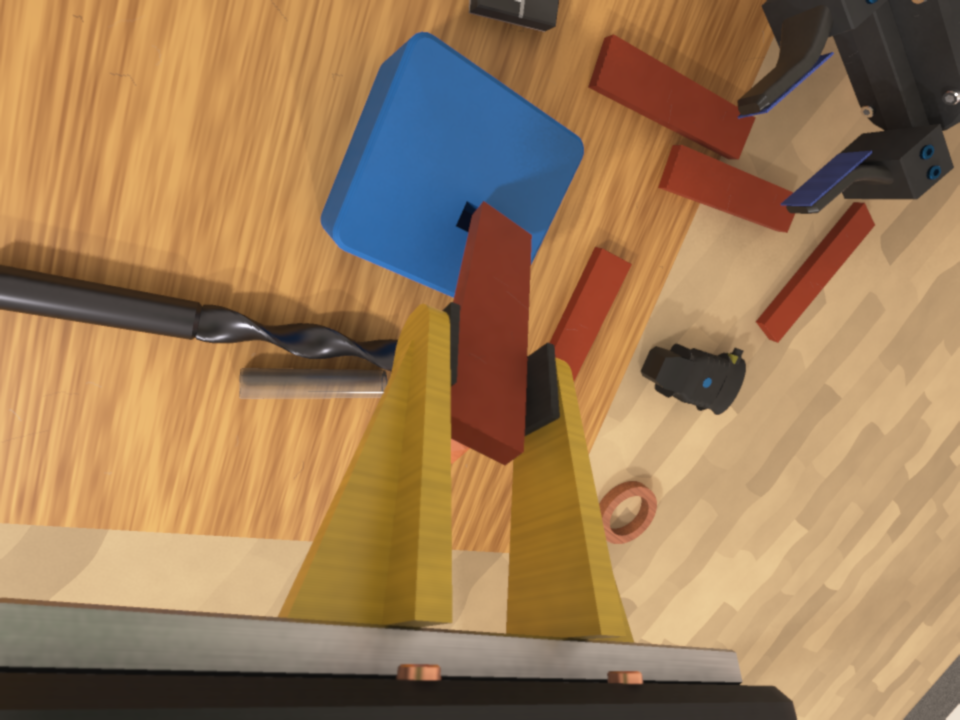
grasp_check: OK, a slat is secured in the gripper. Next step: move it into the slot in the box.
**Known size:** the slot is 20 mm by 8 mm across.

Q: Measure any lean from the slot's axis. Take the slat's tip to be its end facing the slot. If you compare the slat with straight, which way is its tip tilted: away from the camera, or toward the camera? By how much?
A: Away from the camera, 20 degrees

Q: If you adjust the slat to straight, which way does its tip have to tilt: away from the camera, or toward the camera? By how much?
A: Toward the camera, 20 degrees

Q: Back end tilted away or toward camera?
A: toward

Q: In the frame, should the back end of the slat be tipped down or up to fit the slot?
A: up

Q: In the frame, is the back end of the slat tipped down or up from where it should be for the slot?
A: down

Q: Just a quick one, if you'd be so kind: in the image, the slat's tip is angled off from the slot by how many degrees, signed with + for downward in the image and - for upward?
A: -28°

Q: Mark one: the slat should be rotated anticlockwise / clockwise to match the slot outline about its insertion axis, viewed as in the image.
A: anticlockwise

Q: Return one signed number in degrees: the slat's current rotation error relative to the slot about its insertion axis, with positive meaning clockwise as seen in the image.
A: 5

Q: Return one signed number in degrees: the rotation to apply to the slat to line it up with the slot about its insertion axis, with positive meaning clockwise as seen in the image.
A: -5

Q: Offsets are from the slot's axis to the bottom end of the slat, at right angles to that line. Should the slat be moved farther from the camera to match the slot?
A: No

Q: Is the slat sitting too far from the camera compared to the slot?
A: Yes

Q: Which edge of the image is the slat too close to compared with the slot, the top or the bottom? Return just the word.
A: top

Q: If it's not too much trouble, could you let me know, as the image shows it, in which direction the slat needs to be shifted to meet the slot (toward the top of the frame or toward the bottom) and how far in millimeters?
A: Toward the bottom of the frame, 2 mm

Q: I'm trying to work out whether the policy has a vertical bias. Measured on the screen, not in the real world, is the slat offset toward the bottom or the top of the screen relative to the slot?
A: Top
